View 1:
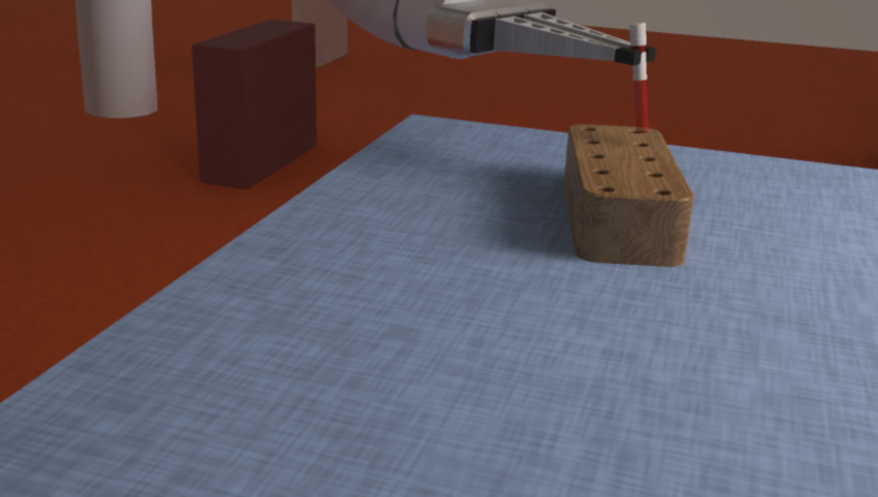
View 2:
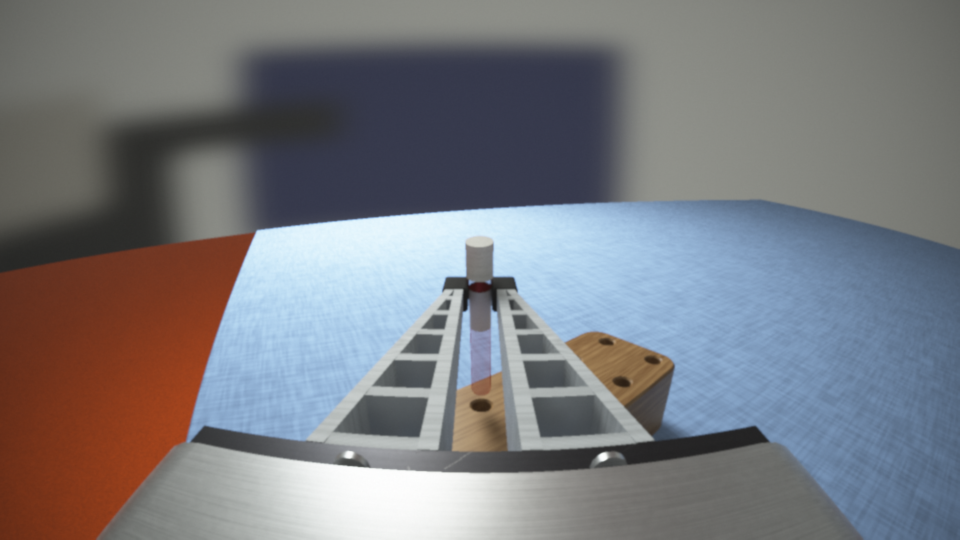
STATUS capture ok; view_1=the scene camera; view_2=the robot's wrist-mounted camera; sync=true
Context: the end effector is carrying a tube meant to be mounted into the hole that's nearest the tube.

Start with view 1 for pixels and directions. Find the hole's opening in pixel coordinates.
(640, 144)
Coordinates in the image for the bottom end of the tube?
(642, 132)
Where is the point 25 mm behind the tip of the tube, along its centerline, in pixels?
(640, 94)
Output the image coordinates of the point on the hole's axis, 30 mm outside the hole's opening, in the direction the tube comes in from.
(646, 100)
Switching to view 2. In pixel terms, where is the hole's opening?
(481, 405)
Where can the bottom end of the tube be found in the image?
(481, 389)
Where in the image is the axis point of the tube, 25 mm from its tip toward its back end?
(480, 345)
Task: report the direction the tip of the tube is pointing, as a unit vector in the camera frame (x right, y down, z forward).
[0.01, 0.89, 0.47]
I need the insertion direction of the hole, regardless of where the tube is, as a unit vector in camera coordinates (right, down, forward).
[0.00, 0.96, 0.29]
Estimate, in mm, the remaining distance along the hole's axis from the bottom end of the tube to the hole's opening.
8.4 mm
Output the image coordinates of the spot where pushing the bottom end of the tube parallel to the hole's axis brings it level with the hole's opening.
(481, 405)
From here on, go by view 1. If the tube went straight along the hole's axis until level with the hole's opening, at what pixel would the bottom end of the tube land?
(640, 144)
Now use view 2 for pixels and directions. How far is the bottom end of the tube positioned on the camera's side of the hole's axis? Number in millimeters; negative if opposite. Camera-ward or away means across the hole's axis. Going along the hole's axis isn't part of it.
0.0
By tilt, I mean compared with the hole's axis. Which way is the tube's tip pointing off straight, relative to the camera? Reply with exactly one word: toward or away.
away
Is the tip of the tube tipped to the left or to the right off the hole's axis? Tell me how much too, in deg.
1 deg right
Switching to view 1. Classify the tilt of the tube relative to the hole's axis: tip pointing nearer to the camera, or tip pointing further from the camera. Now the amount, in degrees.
6 deg nearer
